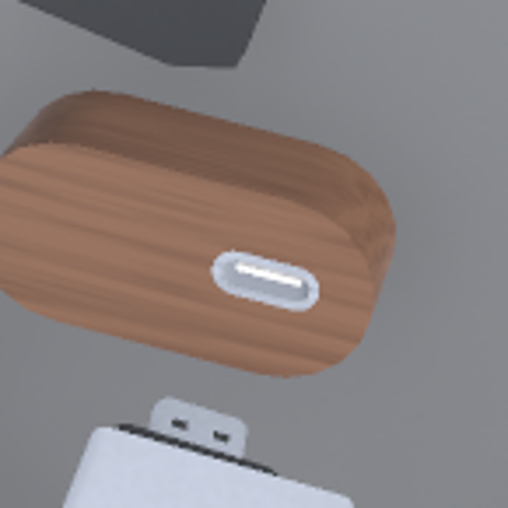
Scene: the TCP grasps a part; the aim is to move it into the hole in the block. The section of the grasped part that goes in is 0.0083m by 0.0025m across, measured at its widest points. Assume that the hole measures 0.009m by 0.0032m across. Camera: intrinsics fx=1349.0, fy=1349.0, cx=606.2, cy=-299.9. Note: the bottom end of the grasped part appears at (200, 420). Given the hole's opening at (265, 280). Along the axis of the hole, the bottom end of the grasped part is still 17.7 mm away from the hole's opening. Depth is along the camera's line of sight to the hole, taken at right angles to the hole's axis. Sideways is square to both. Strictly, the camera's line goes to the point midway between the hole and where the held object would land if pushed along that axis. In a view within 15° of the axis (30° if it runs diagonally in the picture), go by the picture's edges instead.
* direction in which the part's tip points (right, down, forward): [-0.15, -0.09, 0.99]
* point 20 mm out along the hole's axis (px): (188, 441)

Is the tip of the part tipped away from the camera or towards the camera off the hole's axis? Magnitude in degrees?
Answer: 15.4° away

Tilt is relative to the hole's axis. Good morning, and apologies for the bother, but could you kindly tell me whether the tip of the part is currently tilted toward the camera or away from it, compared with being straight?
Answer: Away

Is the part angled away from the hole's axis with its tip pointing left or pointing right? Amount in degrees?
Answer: 7.4° left
